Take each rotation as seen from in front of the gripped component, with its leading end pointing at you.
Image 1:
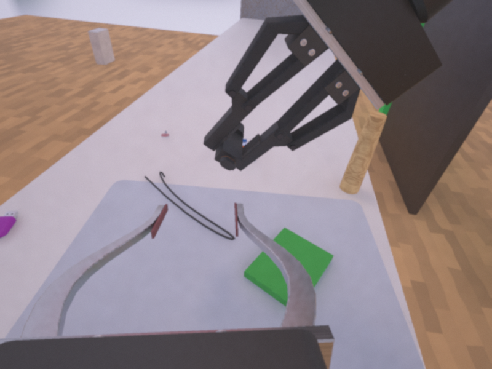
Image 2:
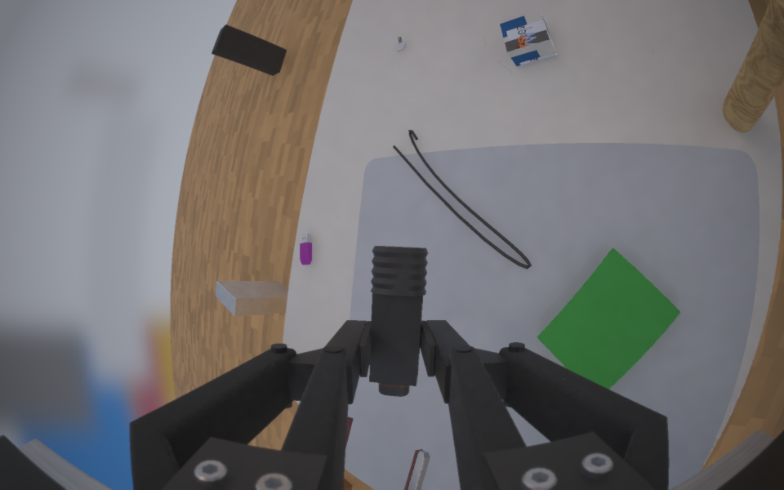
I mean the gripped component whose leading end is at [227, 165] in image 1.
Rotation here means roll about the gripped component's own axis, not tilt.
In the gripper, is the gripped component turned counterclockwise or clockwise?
Counterclockwise

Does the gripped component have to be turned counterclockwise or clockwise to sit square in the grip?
Clockwise

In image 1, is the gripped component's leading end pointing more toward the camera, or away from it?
Toward
